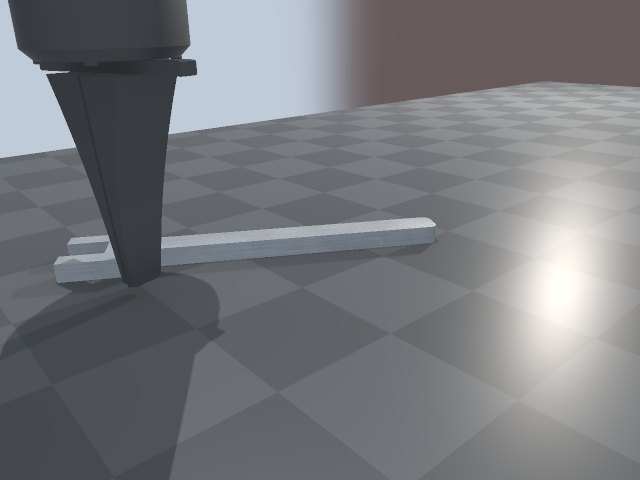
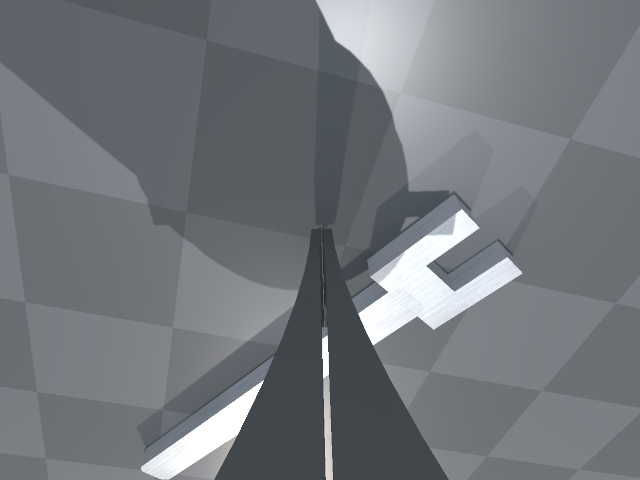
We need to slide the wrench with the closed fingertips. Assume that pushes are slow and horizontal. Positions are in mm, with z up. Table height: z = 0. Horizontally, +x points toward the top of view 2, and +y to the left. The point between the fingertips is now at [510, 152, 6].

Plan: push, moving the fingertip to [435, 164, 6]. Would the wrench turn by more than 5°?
No

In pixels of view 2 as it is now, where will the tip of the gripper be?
[296, 380]

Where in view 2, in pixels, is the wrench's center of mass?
[303, 363]

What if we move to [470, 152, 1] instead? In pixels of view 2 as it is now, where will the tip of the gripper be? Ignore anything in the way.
[321, 318]

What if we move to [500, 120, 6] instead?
[405, 268]
